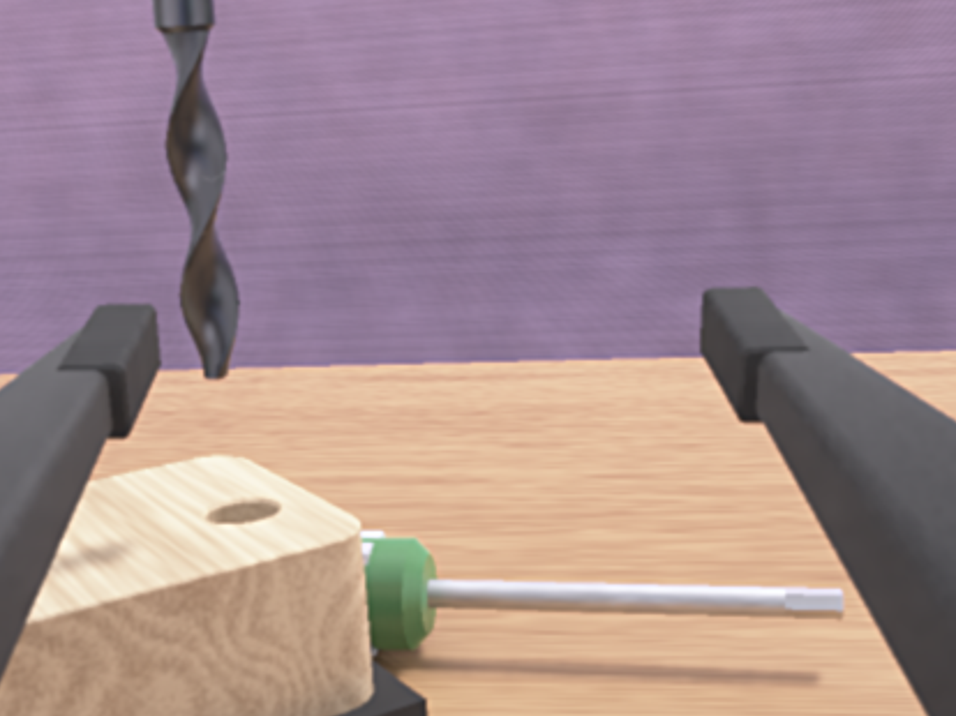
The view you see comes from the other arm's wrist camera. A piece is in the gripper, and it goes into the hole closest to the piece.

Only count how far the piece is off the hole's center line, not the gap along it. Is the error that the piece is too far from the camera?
No
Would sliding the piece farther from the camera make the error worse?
No
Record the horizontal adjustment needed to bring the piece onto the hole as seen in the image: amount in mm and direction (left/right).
1.8 mm right
